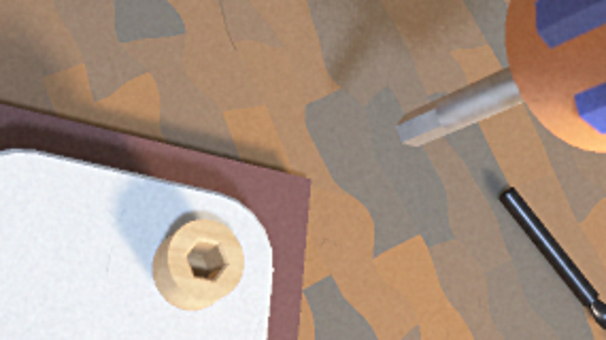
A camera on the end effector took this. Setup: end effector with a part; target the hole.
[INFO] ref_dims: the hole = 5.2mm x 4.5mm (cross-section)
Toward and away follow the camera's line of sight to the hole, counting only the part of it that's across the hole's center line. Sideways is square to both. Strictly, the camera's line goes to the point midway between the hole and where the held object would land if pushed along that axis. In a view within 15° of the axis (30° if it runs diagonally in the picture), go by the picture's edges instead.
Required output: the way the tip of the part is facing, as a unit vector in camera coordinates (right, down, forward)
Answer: [-0.54, 0.33, 0.78]
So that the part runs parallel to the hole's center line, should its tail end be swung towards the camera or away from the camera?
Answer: away
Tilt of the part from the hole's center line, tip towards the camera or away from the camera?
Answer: away
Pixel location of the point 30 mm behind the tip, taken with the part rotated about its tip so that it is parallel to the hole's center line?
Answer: (546, 39)
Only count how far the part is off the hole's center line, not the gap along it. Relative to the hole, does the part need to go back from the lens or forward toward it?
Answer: Forward toward the lens, 23 mm.
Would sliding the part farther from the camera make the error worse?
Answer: Yes
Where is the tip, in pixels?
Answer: (409, 130)
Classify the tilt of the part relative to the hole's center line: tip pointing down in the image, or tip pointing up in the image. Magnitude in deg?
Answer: up, 6°
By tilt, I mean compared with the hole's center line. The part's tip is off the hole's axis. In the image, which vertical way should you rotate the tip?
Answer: Down
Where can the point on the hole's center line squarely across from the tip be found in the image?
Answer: (271, 215)
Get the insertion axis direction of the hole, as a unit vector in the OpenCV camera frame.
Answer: [-0.53, 0.44, 0.72]
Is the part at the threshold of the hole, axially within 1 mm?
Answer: no
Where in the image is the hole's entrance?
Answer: (206, 259)
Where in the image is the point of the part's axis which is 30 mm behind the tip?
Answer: (547, 70)
